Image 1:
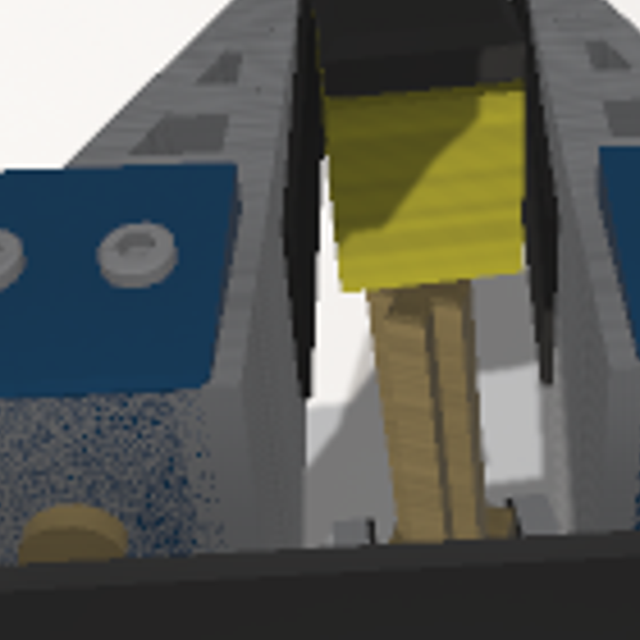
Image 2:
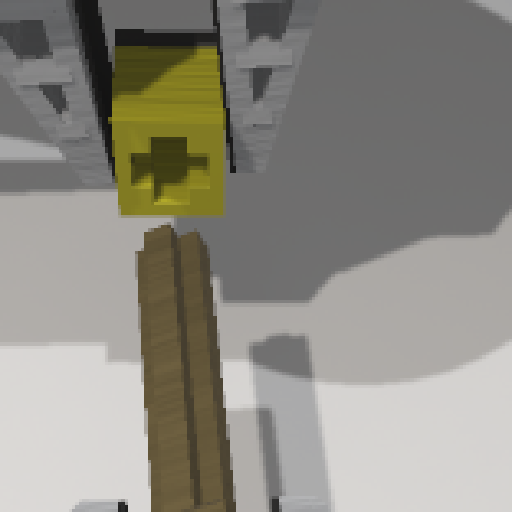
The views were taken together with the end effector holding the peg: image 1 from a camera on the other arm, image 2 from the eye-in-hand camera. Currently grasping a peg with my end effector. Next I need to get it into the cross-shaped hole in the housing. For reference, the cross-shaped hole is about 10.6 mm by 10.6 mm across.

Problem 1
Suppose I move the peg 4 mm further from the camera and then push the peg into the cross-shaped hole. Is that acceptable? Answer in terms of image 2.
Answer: No. That move goes the wrong way. Tilt the peg's tail end 3.0 deg to the left and 6.4 deg nearer to the camera, pivoting on its tip. Twist it 24.4 deg clockwise, as seen from its tail end. Move the peg 4 mm nearer to the camera. Then guide it straight in.

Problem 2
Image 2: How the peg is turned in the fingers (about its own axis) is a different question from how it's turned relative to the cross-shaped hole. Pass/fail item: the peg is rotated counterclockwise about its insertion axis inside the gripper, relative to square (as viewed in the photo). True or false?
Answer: True
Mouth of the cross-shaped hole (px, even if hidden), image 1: (421, 223)
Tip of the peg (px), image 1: (418, 281)
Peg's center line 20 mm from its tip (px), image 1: (431, 407)
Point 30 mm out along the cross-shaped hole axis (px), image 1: (430, 453)
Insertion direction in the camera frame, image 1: [0.00, -0.83, -0.56]
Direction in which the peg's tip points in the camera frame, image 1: [-0.03, -0.76, -0.65]
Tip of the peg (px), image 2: (171, 247)
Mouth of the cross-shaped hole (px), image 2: (170, 171)
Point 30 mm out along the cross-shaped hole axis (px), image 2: (172, 316)
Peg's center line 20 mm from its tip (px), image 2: (181, 360)
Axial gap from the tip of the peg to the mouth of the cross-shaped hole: 11 mm
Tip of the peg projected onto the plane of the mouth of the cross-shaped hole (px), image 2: (171, 198)
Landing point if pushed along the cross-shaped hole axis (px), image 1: (414, 191)

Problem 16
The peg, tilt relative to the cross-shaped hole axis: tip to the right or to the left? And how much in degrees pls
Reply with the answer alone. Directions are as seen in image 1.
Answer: 2.2 deg left

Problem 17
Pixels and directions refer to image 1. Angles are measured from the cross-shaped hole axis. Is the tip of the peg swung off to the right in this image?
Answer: No.
